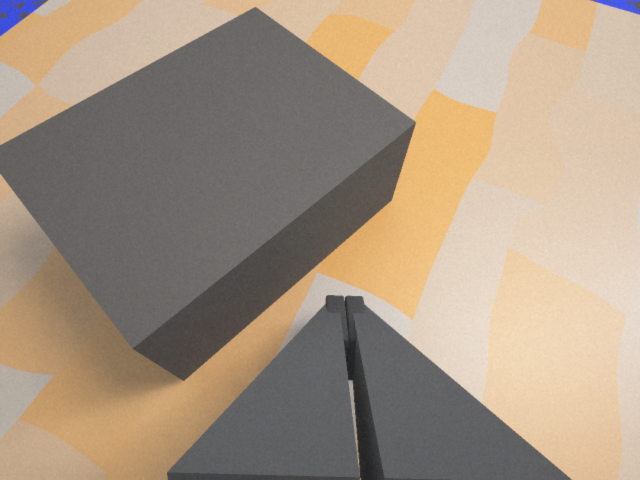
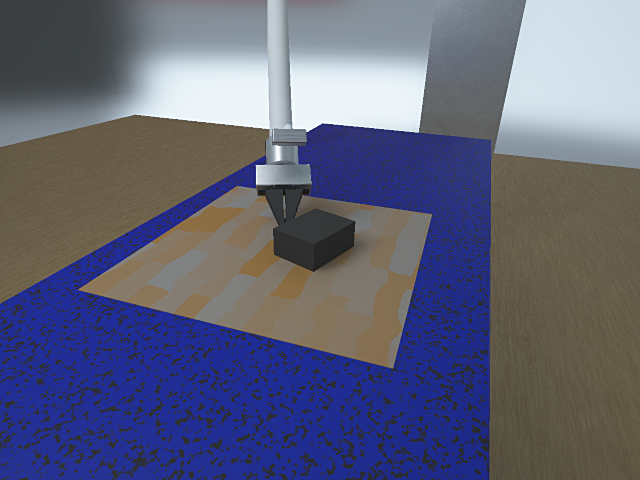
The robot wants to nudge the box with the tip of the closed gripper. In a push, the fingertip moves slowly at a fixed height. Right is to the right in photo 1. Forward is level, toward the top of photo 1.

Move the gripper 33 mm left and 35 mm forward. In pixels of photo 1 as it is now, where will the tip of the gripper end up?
[255, 224]

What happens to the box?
It slides along with almost no turn.
